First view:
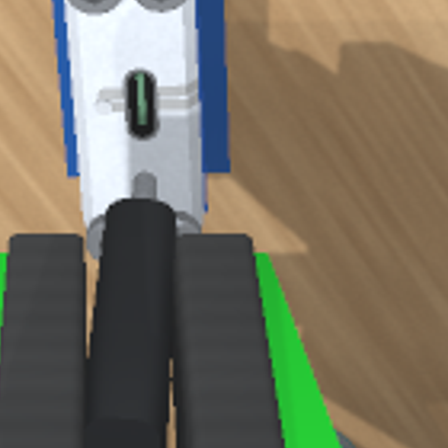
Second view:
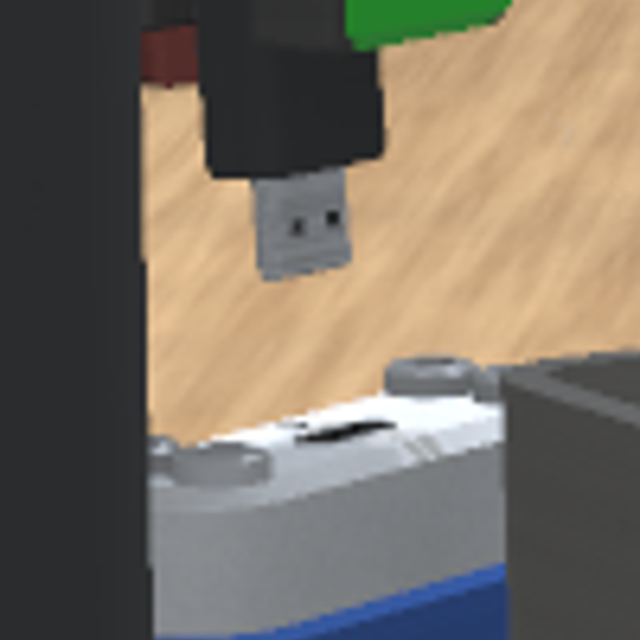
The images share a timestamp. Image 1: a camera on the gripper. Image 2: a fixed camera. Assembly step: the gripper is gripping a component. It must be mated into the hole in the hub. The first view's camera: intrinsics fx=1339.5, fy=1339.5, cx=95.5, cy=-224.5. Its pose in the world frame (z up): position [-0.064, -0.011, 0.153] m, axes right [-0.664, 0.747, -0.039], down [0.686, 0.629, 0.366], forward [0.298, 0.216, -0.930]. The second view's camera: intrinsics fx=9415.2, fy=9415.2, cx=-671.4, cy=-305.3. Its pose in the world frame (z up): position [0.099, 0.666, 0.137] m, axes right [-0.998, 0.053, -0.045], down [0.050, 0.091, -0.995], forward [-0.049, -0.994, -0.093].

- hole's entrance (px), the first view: (141, 105)
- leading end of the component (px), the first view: (145, 202)
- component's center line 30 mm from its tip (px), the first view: (124, 436)
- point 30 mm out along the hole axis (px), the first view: (138, 299)
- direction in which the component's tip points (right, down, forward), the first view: [0.09, -0.37, 0.93]
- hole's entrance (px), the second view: (344, 432)
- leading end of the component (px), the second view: (305, 272)
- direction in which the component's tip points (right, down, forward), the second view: [0.08, 0.99, 0.06]
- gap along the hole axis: 11.5 mm
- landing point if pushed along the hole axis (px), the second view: (311, 442)
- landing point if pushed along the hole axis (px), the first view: (145, 135)
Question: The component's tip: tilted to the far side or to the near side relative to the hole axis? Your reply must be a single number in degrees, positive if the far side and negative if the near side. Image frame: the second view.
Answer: -2
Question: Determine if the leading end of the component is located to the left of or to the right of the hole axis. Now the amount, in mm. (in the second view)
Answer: left, 2.2 mm
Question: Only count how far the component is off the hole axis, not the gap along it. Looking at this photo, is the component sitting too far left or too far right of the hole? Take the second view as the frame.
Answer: It's sitting too far left.
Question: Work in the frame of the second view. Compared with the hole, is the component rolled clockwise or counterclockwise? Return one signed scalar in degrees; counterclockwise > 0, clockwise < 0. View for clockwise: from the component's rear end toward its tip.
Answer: -4
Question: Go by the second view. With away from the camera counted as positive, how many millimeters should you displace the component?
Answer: 3.5 mm
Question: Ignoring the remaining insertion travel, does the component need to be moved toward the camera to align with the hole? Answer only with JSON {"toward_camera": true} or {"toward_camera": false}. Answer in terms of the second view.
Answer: {"toward_camera": false}
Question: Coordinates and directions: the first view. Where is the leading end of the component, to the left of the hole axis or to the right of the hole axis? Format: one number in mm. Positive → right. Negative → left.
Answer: 0.5
